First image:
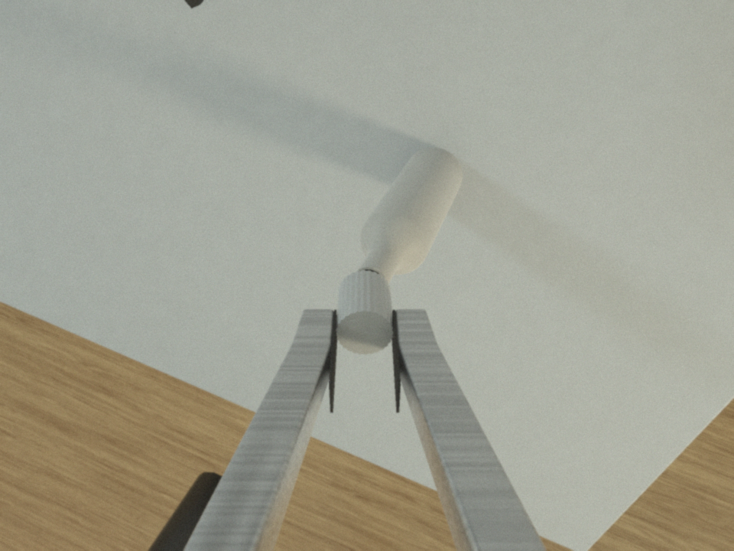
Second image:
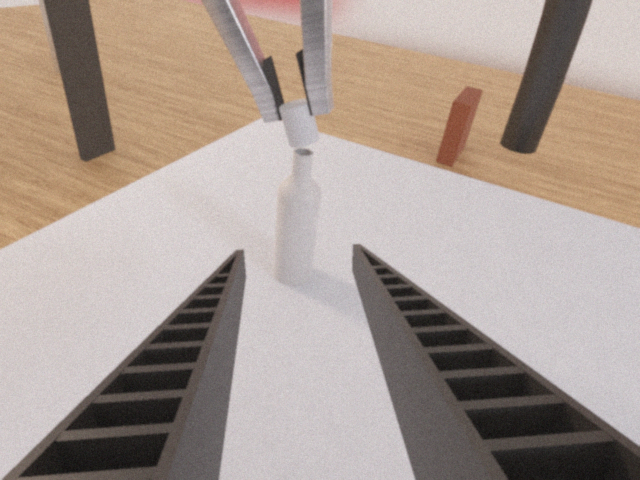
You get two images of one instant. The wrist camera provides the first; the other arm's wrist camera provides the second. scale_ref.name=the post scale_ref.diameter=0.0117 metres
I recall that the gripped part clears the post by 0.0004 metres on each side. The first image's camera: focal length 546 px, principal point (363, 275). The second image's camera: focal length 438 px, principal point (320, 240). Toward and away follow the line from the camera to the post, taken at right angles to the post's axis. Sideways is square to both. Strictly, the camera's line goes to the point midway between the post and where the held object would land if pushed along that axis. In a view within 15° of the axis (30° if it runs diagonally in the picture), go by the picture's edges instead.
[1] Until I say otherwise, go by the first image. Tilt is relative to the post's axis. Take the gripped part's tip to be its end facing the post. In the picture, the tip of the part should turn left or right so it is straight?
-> right
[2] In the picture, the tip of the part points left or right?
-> left
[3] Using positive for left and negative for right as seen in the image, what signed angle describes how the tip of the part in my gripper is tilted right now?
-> 17.8°
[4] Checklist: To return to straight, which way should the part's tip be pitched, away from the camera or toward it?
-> The tip should be pitched 9.0° toward the camera.
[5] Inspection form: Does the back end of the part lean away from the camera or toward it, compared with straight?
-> The back end leans 9.0° toward the camera.
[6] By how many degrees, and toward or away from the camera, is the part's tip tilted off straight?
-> 9.0 degrees, away from the camera.
